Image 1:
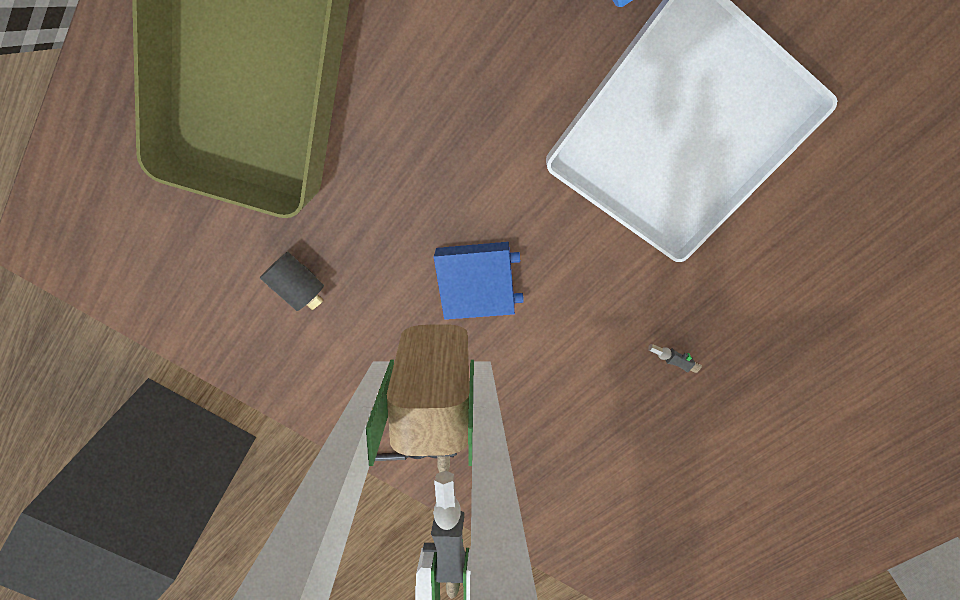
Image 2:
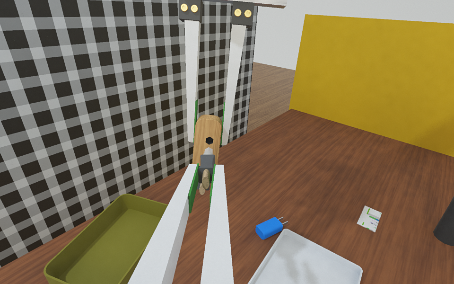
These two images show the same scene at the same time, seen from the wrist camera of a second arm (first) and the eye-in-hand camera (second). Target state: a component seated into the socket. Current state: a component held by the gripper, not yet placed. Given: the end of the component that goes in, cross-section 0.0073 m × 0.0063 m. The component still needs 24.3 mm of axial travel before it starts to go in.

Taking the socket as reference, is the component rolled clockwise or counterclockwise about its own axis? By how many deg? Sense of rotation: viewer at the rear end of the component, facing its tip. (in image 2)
Counterclockwise, 6.1°
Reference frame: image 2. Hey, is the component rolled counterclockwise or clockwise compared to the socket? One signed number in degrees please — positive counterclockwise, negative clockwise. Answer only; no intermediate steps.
6.1
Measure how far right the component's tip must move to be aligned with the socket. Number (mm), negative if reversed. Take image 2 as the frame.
-1.3
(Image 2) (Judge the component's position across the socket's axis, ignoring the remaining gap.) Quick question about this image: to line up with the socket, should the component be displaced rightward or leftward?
It should be displaced leftward.
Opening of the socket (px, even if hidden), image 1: [438, 416]
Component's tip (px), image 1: [444, 477]
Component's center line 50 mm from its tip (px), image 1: [453, 585]
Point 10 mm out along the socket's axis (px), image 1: [439, 442]
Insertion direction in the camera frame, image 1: [0.00, -0.93, -0.36]
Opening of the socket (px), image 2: [209, 140]
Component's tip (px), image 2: [208, 151]
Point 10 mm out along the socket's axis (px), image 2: [208, 144]
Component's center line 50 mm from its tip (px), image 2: [205, 182]
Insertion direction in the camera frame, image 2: [0.01, -0.35, 0.94]
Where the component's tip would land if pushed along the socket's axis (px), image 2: [210, 140]
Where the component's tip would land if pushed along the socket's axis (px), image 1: [442, 416]
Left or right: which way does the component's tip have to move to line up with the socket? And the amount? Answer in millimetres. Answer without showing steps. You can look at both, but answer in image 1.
Left, 1.3 mm
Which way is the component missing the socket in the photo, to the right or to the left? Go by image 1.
It's missing it to the right.
